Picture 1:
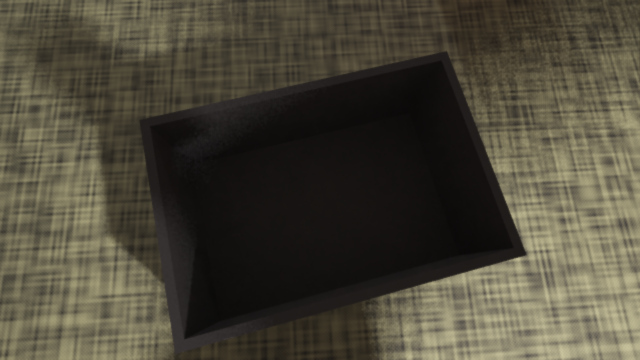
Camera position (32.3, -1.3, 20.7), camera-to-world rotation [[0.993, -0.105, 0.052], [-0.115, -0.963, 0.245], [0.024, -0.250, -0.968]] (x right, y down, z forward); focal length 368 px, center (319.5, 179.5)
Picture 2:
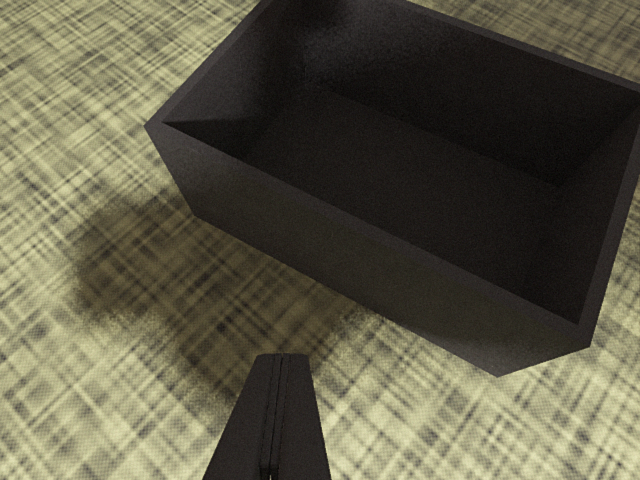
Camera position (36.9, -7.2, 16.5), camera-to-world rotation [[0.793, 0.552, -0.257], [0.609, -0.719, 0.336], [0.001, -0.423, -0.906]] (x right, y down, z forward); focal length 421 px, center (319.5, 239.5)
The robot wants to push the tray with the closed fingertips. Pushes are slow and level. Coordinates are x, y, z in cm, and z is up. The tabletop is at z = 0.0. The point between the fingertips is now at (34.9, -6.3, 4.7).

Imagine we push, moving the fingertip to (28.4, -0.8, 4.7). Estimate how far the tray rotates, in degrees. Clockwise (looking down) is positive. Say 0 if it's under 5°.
20

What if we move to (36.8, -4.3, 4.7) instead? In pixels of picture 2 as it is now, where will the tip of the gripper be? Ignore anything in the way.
(379, 344)

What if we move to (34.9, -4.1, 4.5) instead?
(329, 301)

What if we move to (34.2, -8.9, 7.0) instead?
(167, 424)

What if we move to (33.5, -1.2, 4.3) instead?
(349, 211)
